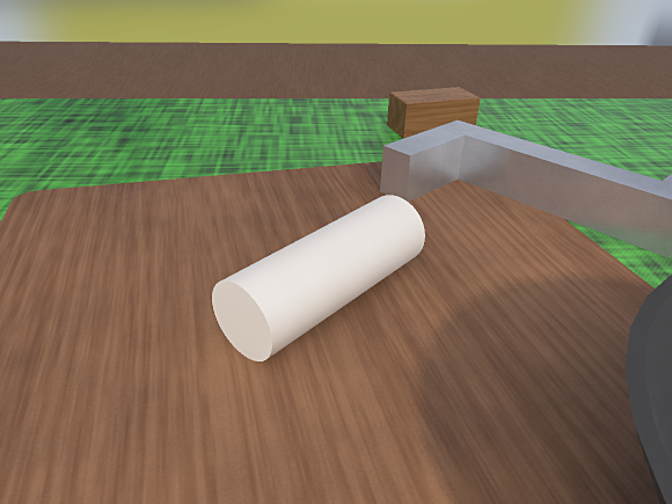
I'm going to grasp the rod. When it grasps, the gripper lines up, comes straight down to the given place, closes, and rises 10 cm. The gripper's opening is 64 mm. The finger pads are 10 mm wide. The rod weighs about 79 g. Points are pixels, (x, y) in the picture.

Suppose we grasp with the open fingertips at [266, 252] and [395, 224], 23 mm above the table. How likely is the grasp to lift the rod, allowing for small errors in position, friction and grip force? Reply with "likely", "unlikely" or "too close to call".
unlikely
